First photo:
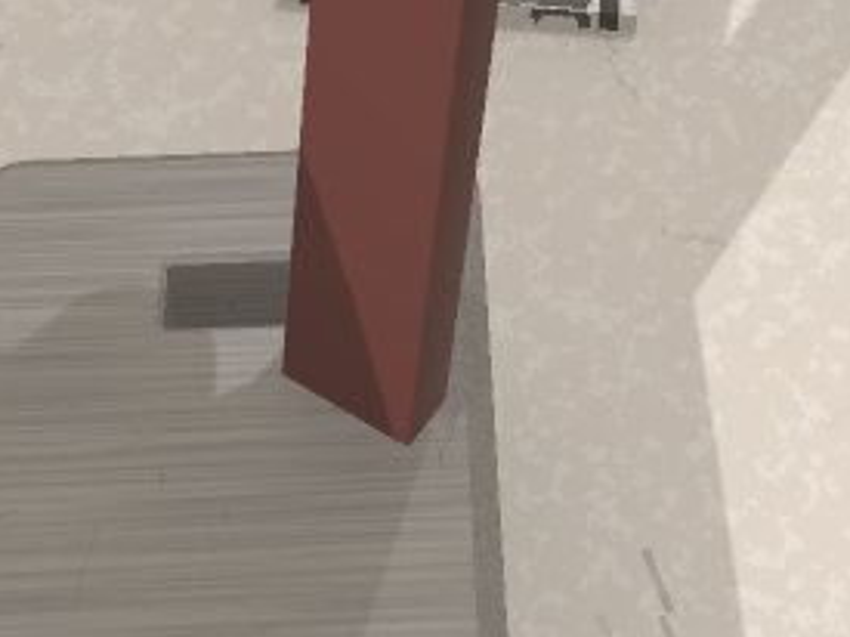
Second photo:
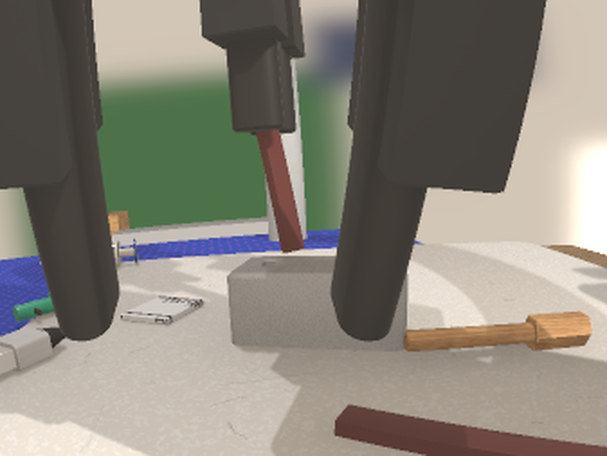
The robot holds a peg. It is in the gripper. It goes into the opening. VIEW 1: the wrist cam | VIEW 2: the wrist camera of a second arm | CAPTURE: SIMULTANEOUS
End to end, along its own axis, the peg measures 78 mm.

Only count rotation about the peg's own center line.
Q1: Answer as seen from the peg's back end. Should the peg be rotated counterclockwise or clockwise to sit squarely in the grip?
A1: counterclockwise

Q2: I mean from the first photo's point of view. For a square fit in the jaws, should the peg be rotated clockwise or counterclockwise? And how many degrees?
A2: counterclockwise, 31°
